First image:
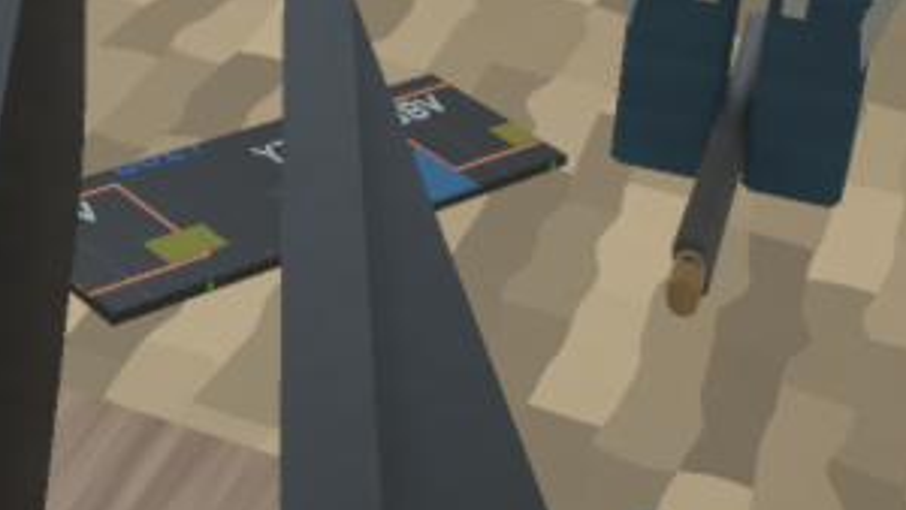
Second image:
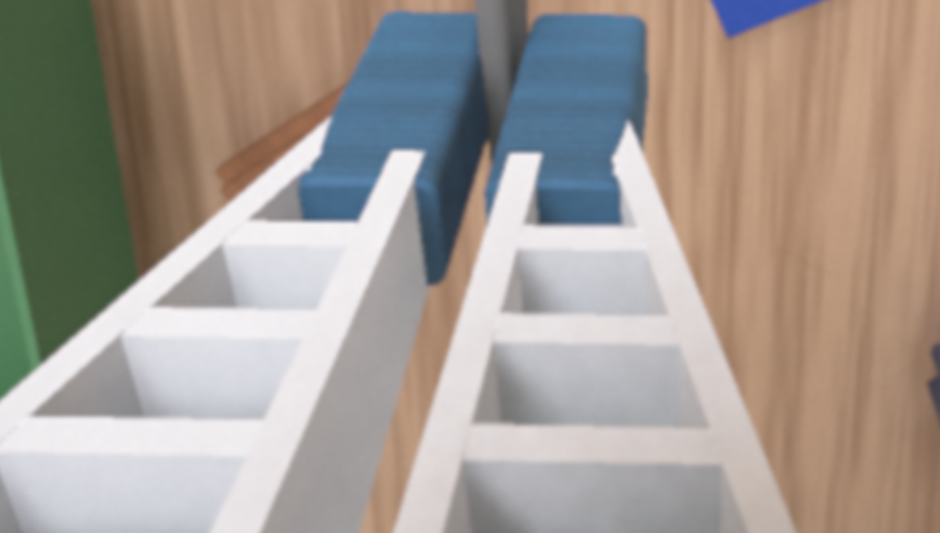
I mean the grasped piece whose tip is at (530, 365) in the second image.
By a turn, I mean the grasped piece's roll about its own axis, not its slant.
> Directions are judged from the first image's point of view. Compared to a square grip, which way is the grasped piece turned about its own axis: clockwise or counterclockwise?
counterclockwise

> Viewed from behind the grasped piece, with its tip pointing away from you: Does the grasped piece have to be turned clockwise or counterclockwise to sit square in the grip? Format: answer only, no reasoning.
counterclockwise

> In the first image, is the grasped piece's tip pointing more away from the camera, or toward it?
toward

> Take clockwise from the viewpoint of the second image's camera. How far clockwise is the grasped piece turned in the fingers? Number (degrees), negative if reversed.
13
